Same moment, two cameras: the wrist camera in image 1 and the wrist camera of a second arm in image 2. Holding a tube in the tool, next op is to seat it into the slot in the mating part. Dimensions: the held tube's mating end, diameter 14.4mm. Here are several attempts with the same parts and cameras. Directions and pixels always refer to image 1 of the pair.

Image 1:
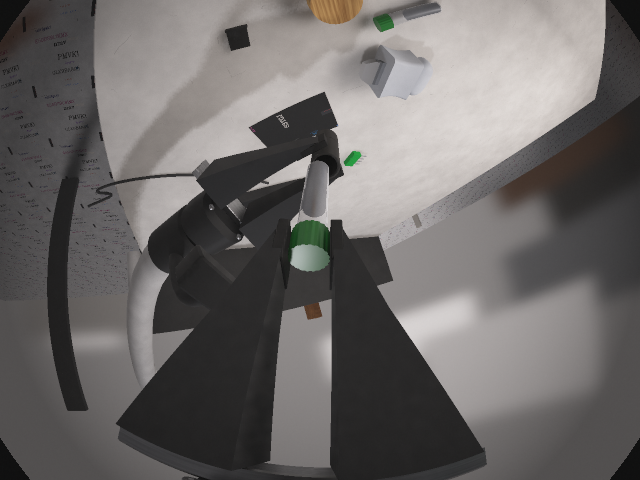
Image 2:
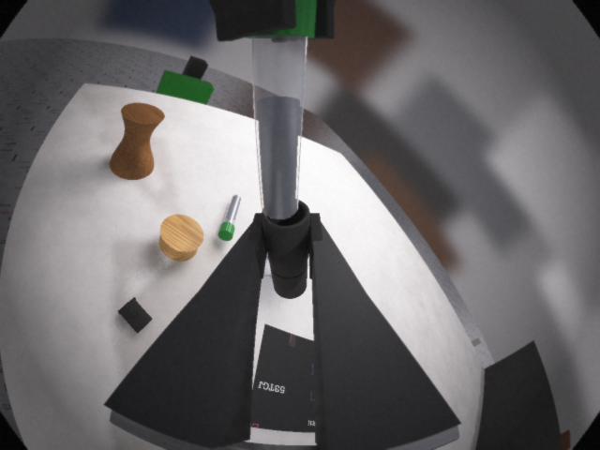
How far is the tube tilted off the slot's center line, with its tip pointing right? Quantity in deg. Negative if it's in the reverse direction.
1
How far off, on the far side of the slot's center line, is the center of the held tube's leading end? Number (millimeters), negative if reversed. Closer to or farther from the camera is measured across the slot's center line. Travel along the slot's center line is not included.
0.4
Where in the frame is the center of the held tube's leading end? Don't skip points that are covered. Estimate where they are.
x=318, y=169
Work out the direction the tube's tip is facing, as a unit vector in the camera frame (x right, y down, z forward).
[0.05, -0.72, 0.69]
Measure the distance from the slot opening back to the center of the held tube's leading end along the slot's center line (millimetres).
4.8

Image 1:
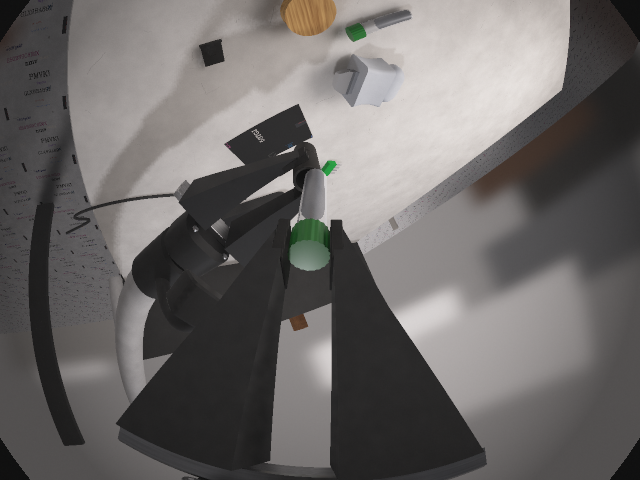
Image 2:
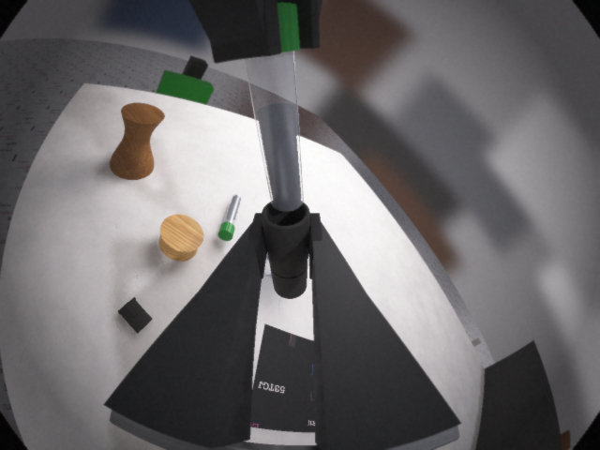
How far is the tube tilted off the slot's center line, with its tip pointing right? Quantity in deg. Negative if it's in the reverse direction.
7
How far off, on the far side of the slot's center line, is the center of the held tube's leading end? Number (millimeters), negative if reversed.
-1.5
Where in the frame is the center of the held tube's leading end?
x=315, y=177
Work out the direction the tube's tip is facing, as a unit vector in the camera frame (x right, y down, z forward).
[0.02, -0.65, 0.76]
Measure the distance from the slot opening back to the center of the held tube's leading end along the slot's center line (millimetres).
0.9

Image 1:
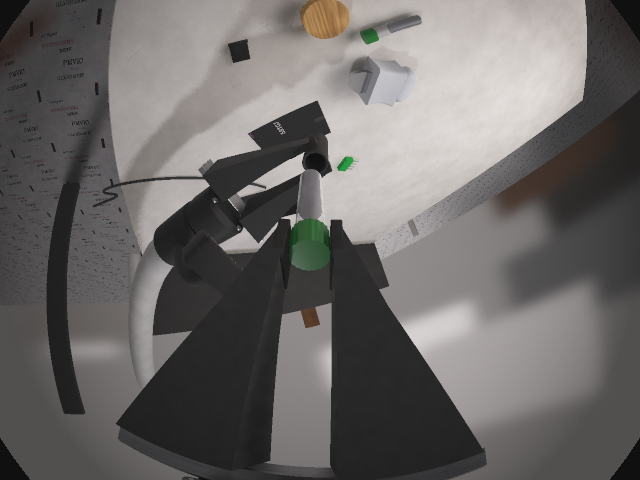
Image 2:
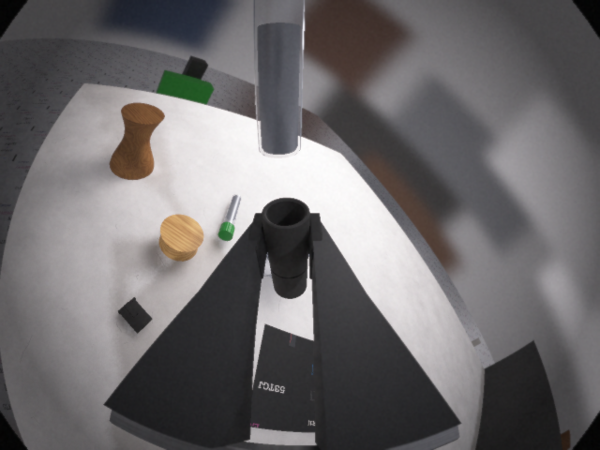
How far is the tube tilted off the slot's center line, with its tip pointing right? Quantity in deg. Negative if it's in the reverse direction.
-3
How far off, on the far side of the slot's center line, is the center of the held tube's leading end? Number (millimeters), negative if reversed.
0.2
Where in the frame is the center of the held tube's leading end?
x=310, y=178
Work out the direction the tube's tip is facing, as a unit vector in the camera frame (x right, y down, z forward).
[-0.03, -0.64, 0.76]
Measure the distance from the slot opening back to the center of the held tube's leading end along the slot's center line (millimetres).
27.9

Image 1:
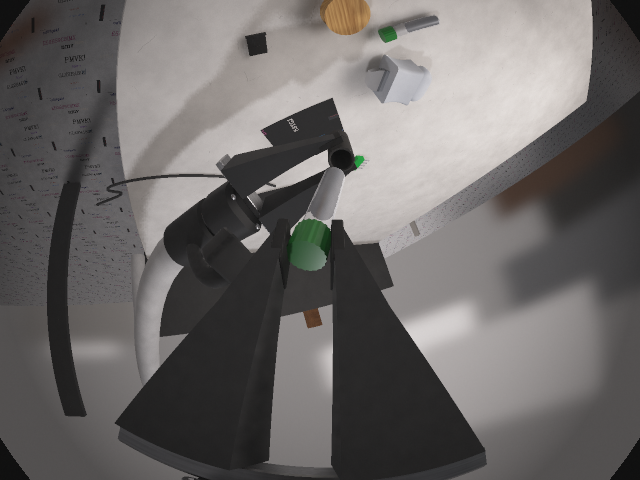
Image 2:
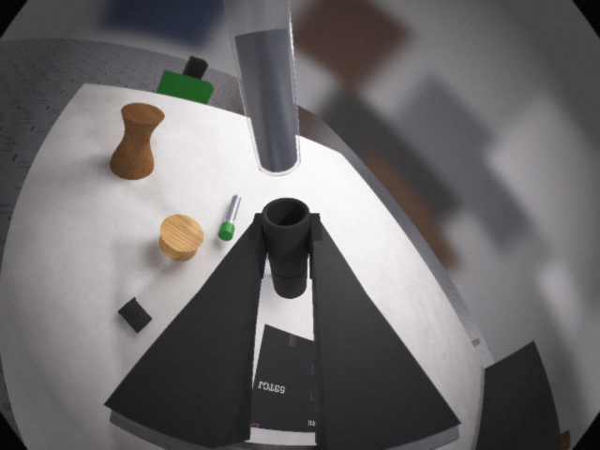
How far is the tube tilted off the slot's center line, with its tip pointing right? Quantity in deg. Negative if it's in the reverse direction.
11
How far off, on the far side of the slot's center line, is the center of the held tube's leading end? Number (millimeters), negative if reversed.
1.4
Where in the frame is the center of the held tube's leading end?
x=334, y=176
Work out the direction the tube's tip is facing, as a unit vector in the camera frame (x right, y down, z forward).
[0.21, -0.66, 0.72]
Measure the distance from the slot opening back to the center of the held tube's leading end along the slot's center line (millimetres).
25.3
